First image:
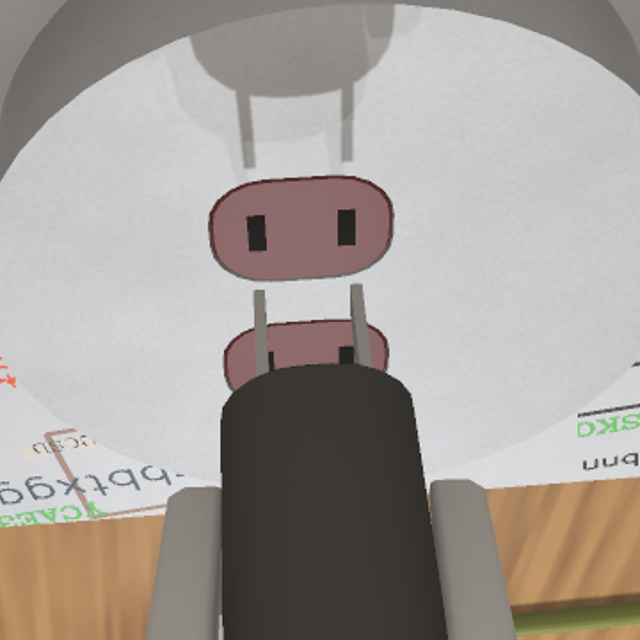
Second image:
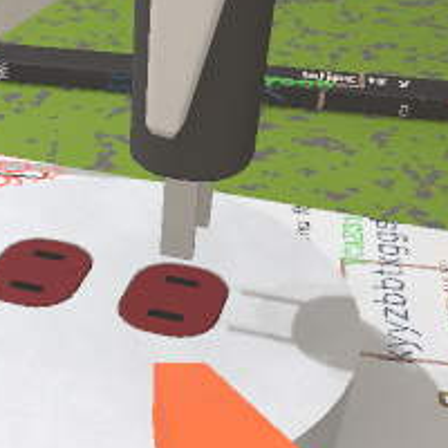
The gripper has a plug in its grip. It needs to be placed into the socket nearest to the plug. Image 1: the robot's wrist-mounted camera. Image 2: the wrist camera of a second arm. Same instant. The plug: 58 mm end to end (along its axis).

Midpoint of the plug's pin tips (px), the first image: (308, 300)
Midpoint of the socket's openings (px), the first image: (301, 230)
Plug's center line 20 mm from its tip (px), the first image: (318, 427)
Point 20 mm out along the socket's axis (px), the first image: (311, 342)
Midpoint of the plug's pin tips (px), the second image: (185, 240)
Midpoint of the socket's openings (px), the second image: (174, 297)
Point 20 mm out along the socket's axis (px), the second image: (180, 212)
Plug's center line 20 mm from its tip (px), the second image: (193, 144)
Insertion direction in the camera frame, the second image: [-0.01, 0.74, 0.67]
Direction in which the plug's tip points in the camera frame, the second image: [-0.02, 0.74, 0.67]
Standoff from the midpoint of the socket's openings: 14.0 mm
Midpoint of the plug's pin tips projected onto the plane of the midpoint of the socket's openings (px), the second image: (180, 298)
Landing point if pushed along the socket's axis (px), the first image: (301, 224)
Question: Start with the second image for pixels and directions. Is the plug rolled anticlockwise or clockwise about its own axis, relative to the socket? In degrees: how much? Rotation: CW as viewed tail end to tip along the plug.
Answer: 0 deg
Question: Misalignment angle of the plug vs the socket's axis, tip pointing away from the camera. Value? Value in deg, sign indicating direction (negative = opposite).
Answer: 0
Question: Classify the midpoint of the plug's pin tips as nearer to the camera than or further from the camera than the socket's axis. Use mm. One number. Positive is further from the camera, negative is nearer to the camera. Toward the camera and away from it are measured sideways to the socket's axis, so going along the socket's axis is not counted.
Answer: -0.2
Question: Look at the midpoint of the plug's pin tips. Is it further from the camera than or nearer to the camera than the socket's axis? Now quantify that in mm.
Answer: Nearer, 0.2 mm
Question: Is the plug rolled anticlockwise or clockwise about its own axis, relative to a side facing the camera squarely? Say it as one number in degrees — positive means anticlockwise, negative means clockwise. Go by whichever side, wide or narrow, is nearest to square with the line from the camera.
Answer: -12
